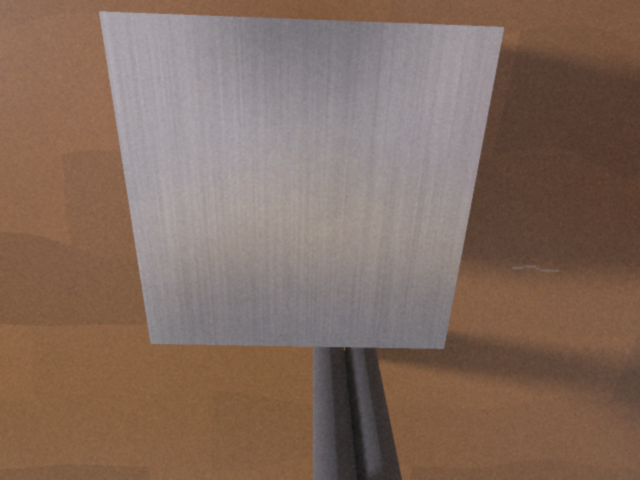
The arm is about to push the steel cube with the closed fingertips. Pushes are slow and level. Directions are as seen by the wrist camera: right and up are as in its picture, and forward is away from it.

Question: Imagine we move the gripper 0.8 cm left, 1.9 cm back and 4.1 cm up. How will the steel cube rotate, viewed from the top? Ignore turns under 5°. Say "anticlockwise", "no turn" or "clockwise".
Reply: no turn
